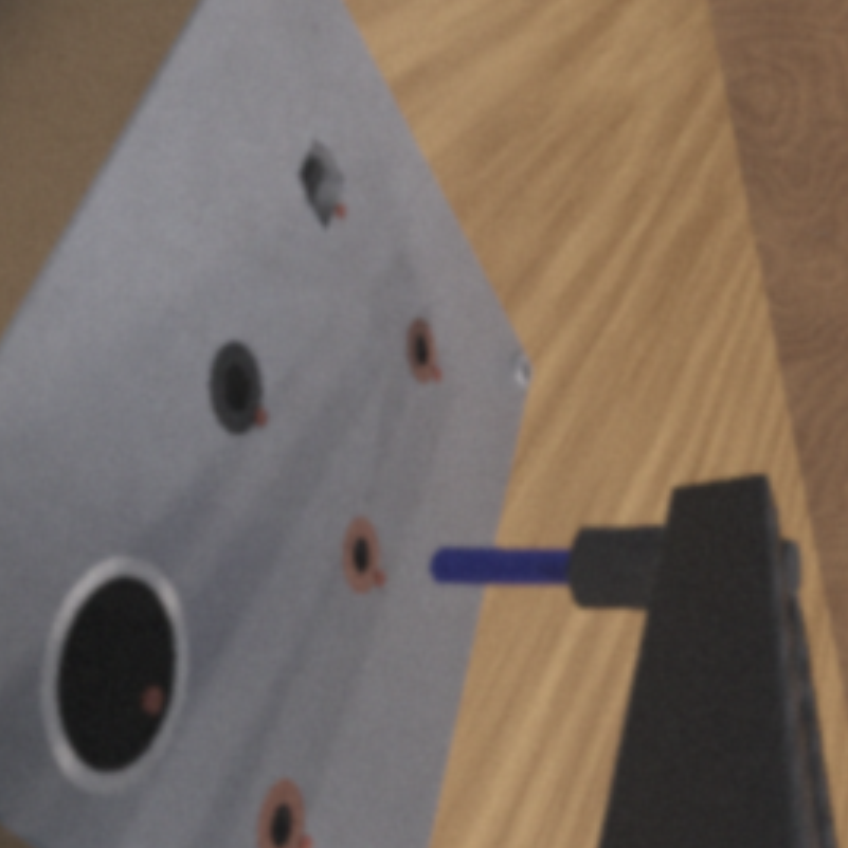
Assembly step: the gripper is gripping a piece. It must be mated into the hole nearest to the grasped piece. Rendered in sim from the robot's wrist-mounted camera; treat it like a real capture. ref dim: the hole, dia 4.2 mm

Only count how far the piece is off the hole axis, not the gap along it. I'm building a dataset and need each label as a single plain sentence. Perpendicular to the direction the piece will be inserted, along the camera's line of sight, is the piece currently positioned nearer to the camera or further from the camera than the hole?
It is positioned nearer to the camera.
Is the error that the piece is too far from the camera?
No
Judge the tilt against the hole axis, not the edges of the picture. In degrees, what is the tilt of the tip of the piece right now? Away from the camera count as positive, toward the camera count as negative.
+6°
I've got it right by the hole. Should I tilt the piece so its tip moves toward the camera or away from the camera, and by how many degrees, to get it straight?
Tip toward the camera, 6°
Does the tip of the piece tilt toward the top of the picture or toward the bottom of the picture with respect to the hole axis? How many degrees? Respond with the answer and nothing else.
4° up
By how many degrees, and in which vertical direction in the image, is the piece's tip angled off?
4° up
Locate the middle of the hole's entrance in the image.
[361, 555]
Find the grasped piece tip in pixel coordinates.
[435, 565]
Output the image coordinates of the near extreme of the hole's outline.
[351, 555]
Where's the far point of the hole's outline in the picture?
[370, 554]
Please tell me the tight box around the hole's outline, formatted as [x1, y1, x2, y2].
[352, 536, 369, 574]
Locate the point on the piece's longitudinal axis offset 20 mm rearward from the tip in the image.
[602, 567]
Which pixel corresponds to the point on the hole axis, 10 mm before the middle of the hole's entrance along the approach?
[443, 548]
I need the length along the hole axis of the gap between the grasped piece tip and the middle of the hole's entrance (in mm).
10
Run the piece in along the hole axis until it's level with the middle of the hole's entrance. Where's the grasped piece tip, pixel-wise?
[351, 572]
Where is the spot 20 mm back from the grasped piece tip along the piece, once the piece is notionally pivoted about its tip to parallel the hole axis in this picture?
[610, 551]
